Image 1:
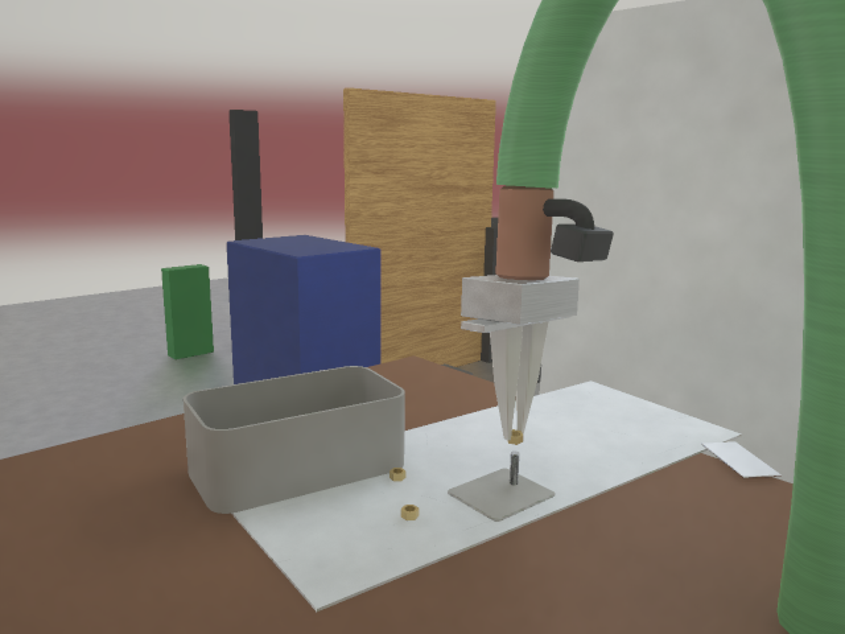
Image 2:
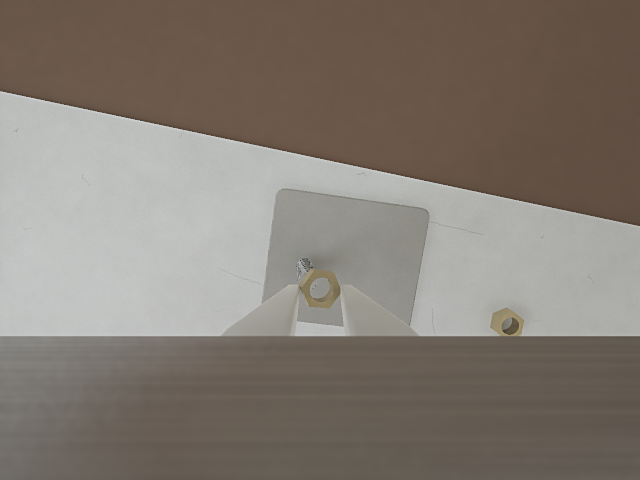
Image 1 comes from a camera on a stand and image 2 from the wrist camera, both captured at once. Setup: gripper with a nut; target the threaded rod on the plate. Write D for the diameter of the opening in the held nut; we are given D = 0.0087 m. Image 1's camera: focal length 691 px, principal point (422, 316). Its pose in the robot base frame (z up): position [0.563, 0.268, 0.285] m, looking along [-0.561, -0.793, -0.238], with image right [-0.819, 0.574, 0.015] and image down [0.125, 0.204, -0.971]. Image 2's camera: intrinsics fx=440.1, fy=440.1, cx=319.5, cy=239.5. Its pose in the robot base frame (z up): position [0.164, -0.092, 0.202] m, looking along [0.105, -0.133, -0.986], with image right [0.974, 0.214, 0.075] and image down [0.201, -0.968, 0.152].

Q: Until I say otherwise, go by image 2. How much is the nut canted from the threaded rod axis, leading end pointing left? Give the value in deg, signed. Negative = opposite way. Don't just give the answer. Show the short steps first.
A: Leading end at (318, 286)
10 mm back along its center line: (323, 291)
If it were straight, that would be at (320, 294)
The difference has a component of 3.7 px right
At about 2.87 px/mm, that's 3.7 / 2.87 = 1.3 mm
Its tail end leans asin(1.3 / 10) = 7° that way, so its leading end points left
=> 7

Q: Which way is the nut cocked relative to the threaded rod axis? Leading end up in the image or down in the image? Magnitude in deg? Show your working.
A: Leading end at (318, 286)
10 mm back along its center line: (323, 291)
If it were straight, that would be at (320, 294)
The difference has a component of 2.3 px up in the image
At about 2.79 px/mm, that's 2.3 / 2.79 = 0.8 mm
Its tail end leans asin(0.8 / 10) = 5° that way, so its leading end points down in the image
=> down, 5°

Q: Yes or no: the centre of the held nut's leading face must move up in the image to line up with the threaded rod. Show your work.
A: Leading end at (318, 286), threaded rod at (307, 281)
Gap along the axis ≈ 12.6 mm
Pushed straight on, it lands at (315, 278)
Its miss has a component of 2.7 px up in the image
Scale that way ≈ 2.45 px/mm
Offset = 2.7 / 2.45 = 1.1 mm
=> no

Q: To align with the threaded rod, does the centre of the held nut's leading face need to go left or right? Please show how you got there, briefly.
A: Leading end at (318, 286), threaded rod at (307, 281)
Gap along the axis ≈ 12.6 mm
Pushed straight on, it lands at (315, 278)
Its miss has a component of 8.2 px right
Scale that way ≈ 2.51 px/mm
Offset = 8.2 / 2.51 = 3.3 mm
=> left

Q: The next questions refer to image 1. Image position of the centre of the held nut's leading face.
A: (514, 440)

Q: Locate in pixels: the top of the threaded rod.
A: (515, 452)

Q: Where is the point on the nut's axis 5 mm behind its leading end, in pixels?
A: (514, 435)

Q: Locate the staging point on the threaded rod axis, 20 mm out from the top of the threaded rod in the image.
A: (516, 431)

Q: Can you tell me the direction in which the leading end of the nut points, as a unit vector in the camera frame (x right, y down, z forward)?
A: [0.01, 0.92, 0.38]

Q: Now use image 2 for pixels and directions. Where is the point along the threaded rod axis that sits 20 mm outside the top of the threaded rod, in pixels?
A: (310, 295)

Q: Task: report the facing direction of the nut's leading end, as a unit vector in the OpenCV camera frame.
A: [-0.20, -0.07, 0.98]

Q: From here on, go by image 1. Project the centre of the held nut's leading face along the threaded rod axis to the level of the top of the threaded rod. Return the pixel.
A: (513, 454)

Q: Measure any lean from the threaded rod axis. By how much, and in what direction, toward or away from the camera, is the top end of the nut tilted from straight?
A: 9° toward the camera
